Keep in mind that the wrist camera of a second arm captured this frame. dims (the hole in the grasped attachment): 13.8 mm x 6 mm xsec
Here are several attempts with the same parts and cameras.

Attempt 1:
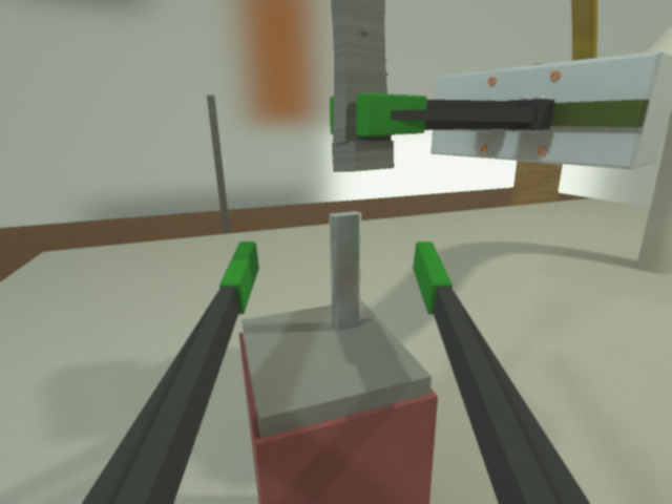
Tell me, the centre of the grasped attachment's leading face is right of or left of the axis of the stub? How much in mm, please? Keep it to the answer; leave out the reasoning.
right, 7.4 mm

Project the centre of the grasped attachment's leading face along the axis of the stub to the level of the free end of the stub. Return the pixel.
(363, 212)

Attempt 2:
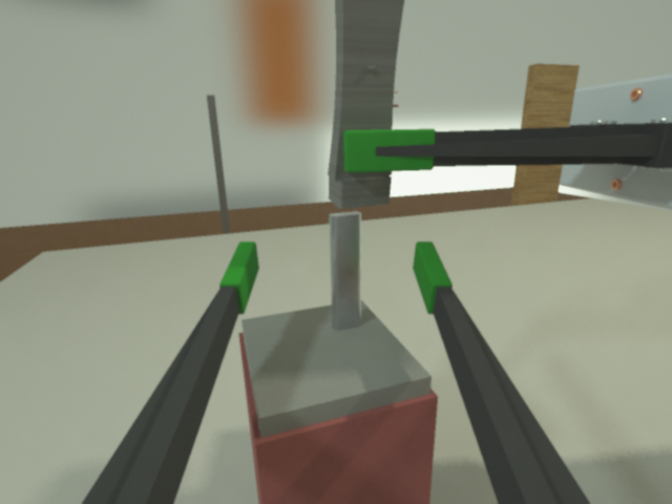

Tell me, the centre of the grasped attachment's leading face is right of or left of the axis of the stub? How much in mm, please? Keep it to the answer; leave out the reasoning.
right, 5.3 mm

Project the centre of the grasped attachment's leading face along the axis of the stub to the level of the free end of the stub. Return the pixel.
(358, 212)

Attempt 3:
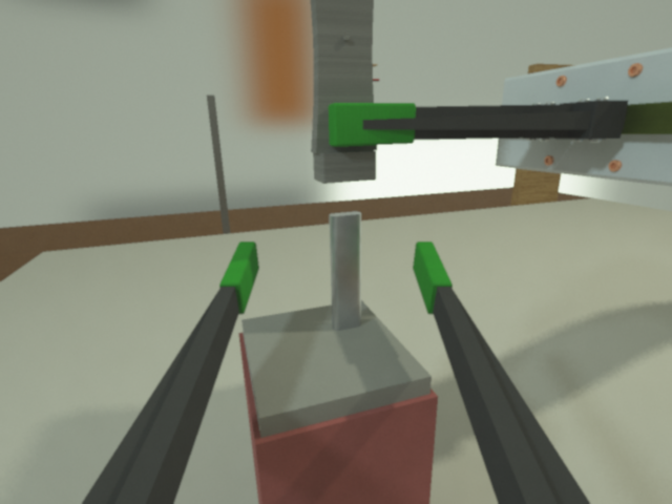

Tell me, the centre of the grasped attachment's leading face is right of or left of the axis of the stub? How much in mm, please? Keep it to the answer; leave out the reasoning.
0.0 mm

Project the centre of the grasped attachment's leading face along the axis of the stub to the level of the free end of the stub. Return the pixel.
(345, 213)

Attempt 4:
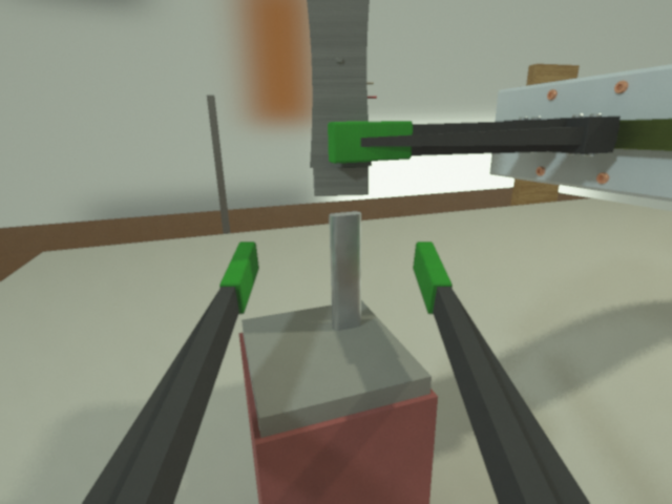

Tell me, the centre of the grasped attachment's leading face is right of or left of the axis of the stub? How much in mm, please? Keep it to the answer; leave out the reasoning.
left, 1.4 mm

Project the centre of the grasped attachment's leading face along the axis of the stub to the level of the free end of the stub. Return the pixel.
(341, 211)

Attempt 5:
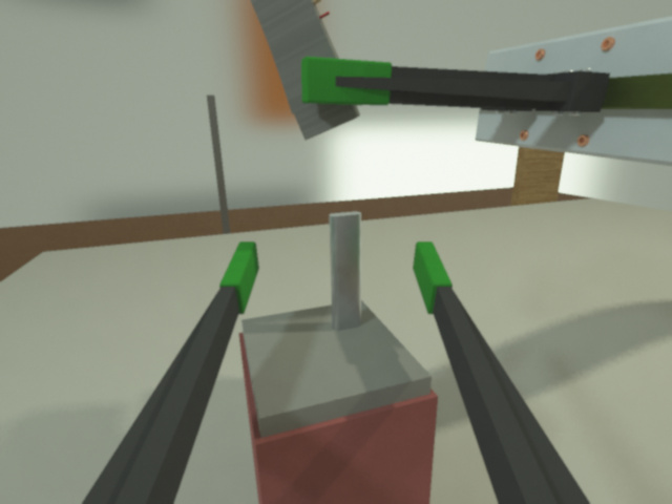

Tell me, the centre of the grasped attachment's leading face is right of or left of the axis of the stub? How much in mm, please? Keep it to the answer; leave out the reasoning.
left, 4.0 mm

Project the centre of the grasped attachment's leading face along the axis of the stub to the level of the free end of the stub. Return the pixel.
(335, 210)

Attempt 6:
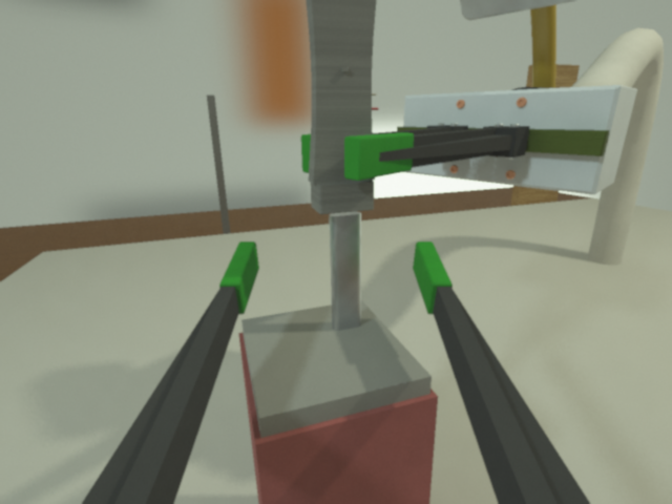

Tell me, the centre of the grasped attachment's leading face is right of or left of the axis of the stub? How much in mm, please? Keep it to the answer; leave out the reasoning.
left, 1.2 mm

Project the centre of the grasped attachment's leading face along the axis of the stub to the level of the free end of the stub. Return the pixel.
(342, 216)

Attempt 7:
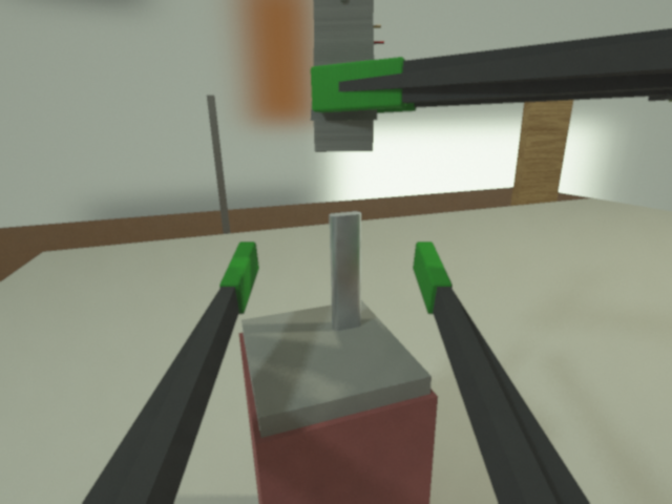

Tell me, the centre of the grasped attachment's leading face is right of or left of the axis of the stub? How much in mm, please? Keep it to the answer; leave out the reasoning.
right, 0.1 mm

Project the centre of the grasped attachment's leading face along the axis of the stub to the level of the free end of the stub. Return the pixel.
(345, 214)
